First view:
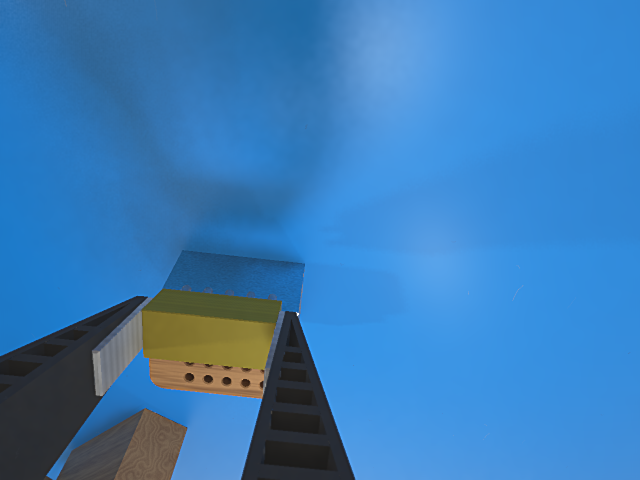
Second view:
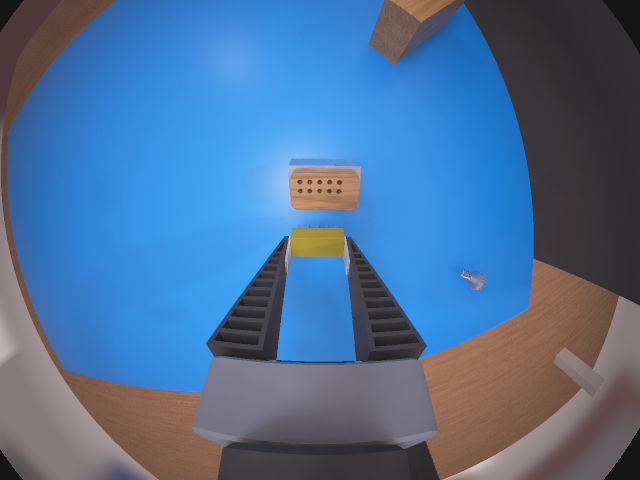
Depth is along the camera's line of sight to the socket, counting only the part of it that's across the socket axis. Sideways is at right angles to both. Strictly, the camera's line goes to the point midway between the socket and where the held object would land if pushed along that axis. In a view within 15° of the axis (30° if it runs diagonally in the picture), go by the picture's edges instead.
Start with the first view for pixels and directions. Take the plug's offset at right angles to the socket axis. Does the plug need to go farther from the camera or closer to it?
Farther from the camera, by 35 mm.
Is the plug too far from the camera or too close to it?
Too close to the camera, by 35 mm.
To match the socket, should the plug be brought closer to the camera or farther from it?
Farther
